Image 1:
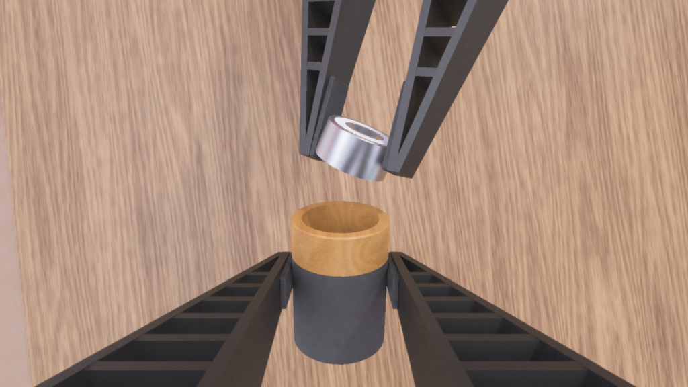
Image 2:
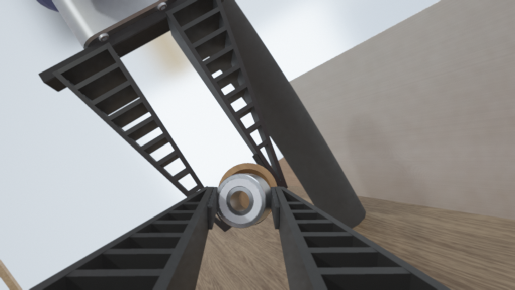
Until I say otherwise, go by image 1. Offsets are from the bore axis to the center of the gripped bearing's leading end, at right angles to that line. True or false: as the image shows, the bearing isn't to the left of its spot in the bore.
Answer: True
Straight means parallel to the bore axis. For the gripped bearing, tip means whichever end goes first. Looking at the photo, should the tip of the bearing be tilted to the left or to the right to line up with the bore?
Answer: To the right.
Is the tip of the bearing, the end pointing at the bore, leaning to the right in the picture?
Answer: No
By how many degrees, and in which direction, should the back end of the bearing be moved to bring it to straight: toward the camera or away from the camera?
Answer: 2°, away from the camera
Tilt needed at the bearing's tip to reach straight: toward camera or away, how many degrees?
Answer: Toward, 2°
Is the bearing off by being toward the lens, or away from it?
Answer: Away from the lens, 4.1 mm.
